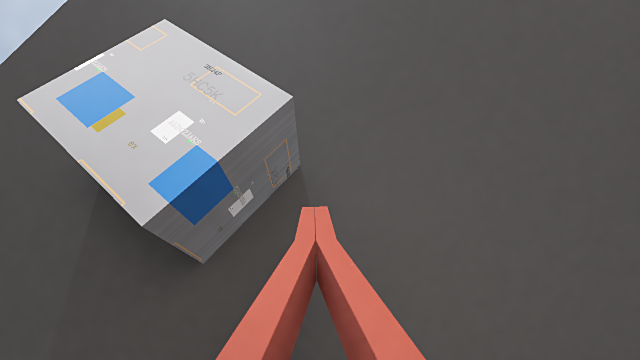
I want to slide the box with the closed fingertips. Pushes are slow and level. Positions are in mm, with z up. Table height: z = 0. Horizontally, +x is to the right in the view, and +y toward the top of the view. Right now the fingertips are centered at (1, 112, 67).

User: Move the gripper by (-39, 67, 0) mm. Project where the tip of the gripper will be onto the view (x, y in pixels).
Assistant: (250, 117)

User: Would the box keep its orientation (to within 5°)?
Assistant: No

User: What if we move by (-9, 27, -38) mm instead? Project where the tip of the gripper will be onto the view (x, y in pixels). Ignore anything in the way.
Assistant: (301, 205)

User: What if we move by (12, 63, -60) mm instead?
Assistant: (332, 173)
